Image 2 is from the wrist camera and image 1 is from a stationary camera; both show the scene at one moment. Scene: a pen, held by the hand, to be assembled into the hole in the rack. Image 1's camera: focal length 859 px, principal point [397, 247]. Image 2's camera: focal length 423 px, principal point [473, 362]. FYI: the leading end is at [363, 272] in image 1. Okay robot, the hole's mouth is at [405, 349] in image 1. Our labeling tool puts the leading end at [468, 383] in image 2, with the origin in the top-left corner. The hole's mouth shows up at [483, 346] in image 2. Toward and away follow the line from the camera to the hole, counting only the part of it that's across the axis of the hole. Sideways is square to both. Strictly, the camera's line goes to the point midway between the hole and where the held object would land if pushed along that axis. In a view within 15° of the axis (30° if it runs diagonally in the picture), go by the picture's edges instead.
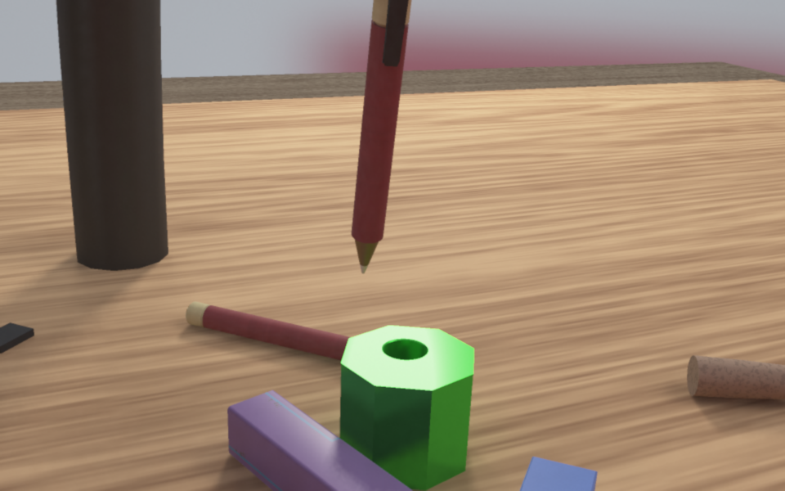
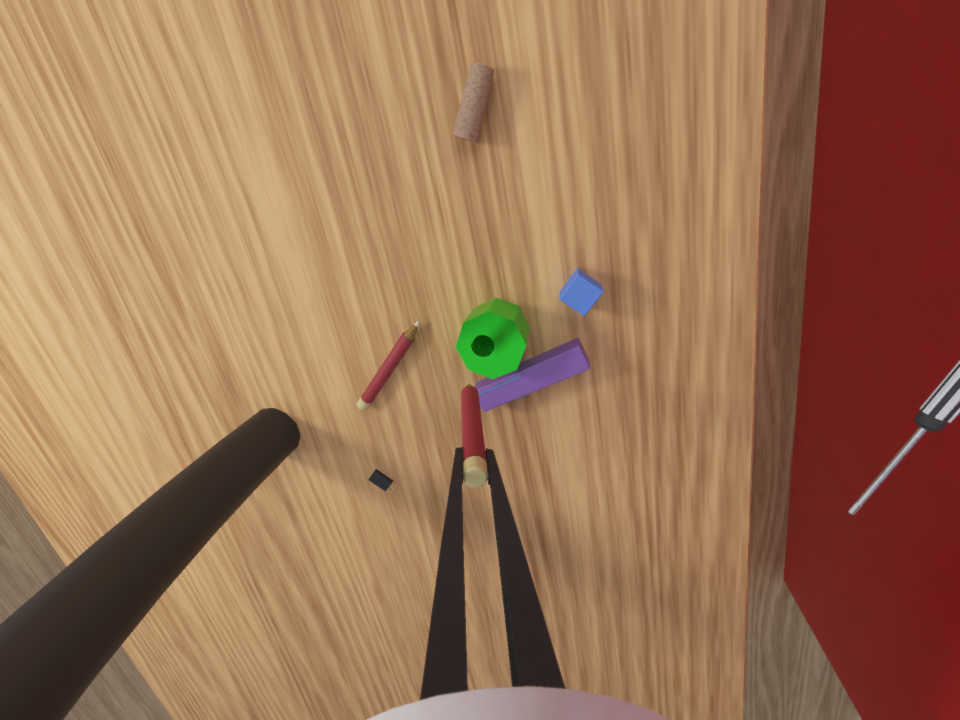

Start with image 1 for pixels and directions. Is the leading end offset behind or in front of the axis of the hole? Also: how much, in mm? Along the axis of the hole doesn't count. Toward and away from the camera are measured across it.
Behind, 1 mm
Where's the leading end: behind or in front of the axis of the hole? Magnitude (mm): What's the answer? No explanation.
Behind, 1 mm
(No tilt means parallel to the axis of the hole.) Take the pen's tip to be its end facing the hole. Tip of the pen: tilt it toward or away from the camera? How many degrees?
Toward, 13°
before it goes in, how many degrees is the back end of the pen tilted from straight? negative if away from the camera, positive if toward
+13°
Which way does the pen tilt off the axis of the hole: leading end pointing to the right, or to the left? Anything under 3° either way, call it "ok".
Left
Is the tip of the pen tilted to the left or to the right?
The tip is tilted to the left.
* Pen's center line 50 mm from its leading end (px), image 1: [377, 142]
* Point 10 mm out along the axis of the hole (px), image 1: [406, 323]
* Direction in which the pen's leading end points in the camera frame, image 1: [-0.11, 0.83, 0.55]
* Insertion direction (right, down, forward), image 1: [-0.04, 0.93, 0.35]
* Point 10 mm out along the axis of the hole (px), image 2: [480, 351]
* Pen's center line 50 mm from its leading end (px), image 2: [471, 422]
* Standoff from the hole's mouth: 28 mm
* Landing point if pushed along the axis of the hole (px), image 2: [477, 366]
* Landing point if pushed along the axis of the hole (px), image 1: [361, 346]
